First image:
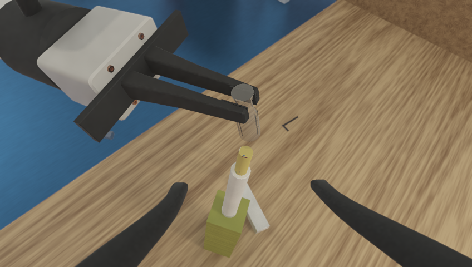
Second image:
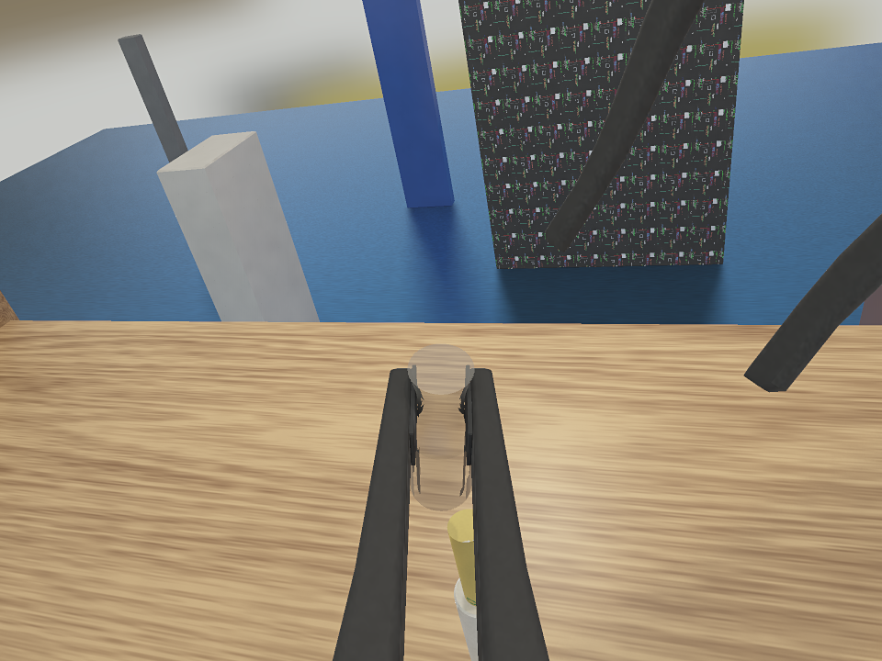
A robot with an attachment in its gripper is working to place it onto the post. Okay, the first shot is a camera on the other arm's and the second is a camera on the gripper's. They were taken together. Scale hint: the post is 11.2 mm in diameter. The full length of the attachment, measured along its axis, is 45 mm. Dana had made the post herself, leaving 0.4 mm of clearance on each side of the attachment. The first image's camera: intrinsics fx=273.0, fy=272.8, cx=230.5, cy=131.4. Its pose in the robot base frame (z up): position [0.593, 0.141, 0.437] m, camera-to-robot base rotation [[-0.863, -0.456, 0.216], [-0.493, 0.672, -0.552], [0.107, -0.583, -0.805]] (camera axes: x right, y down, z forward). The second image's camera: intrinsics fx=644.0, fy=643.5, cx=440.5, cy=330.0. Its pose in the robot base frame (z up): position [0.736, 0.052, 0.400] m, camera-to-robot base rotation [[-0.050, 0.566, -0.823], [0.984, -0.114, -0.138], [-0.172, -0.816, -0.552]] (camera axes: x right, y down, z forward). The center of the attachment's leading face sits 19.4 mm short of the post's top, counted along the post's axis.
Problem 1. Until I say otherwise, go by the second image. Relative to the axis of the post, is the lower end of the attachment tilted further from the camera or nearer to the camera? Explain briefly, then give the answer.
Lower end at [440, 483]
30 mm back along its center line: [440, 412]
If it were straight, that would be at [418, 394]
The difference has a component of 19.8 px nearer to the camera
At about 2.85 px/mm, that's 19.8 / 2.85 = 6.9 mm
Its upper end leans asin(6.9 / 30) = 13° that way, so its lower end points further from the camera
So: further
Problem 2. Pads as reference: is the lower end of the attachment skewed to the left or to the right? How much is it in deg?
0°
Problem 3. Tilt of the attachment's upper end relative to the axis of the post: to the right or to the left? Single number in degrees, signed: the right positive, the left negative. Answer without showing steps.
8
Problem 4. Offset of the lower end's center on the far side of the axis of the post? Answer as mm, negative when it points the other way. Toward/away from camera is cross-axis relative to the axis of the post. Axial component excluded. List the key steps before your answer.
The second image: lower end at [440, 483], post at [467, 525]
The first image: lower end at [249, 132], post at [246, 151]
Let g be the gap along the axis, d the offset away from the second image's camera, and s the offset to the right in the second image
s ≈ -4.2 mm
In the second image it looks 11.3 mm out along the axis: 0.64 g + 0.77 d + 0.01 s = 11.3
In the first image it looks -1.2 mm across the axis (right is positive): 1.0 d - 0.03 s = -1.2
Solving: g = 19.3 mm, d = -1.3 mm
So: -1.3
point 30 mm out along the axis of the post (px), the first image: [252, 128]
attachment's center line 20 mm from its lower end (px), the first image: [246, 116]
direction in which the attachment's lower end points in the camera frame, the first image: [0.16, 0.53, 0.83]
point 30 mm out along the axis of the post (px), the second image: [449, 446]
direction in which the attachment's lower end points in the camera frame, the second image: [0.00, 0.69, 0.72]
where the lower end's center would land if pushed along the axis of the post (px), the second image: [453, 532]
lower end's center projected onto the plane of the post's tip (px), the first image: [245, 147]
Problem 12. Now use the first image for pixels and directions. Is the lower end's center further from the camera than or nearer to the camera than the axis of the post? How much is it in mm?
4.2 mm further
